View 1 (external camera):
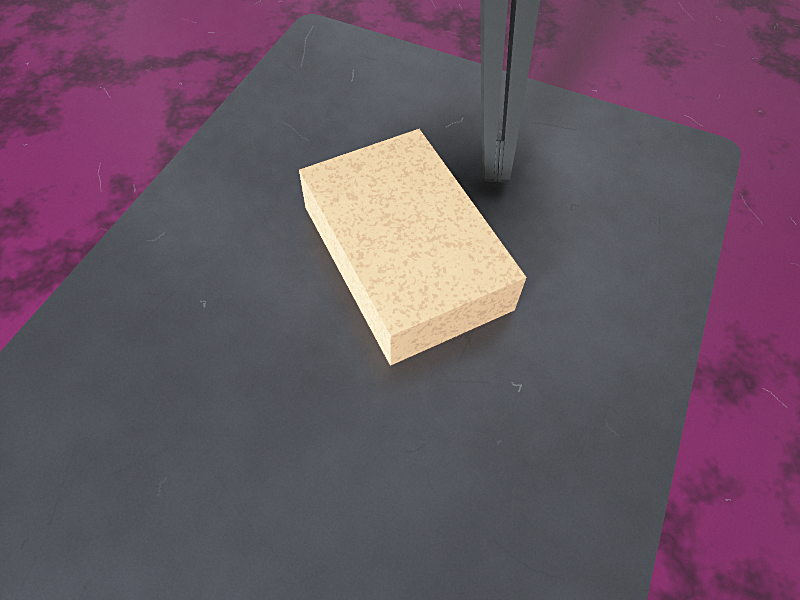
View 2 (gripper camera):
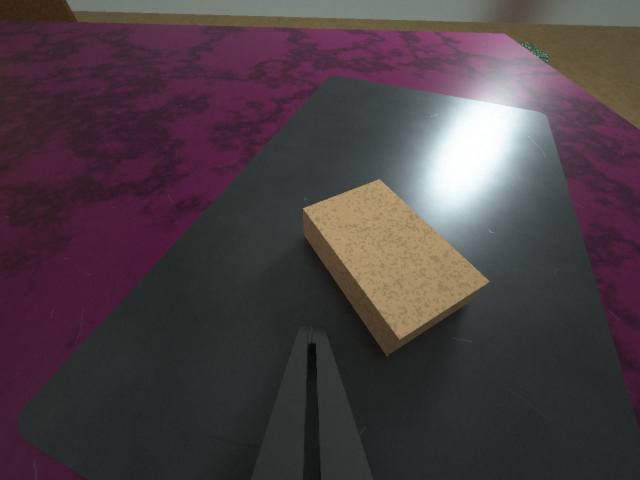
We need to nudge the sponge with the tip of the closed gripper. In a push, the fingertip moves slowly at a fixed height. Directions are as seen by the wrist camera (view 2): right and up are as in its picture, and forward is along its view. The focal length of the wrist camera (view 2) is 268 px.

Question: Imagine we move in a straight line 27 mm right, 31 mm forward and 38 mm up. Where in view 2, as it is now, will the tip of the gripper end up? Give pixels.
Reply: [351, 263]

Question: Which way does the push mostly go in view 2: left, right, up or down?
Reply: up

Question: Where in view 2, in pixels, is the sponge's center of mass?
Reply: [382, 254]

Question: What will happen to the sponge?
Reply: It slides, and turns clockwise by about 15° (seen from above).
